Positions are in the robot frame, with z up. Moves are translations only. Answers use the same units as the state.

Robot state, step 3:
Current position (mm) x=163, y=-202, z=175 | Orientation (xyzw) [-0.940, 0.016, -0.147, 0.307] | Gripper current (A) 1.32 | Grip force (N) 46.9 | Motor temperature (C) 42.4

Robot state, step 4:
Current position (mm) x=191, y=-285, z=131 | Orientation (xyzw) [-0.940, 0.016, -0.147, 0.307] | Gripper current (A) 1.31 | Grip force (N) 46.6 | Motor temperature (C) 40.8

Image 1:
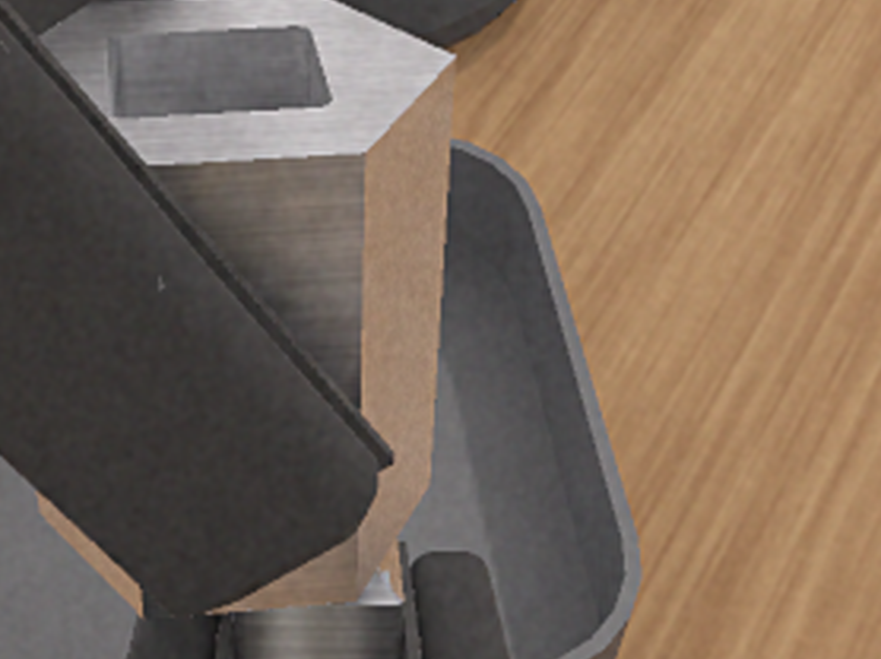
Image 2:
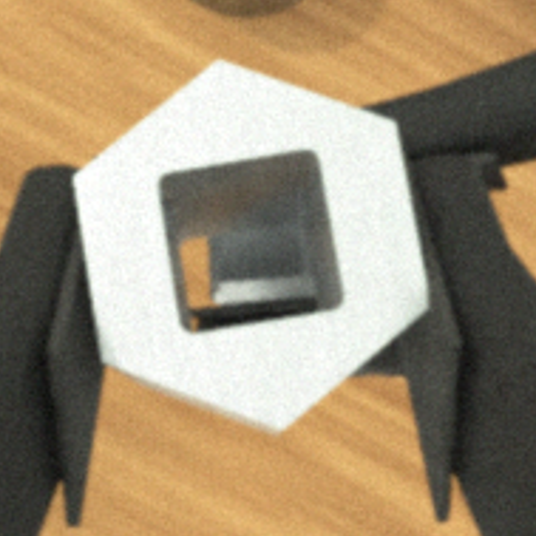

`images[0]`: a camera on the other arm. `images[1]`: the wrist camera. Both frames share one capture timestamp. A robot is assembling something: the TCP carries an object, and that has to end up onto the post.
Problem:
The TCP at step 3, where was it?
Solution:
x=163, y=-202, z=175
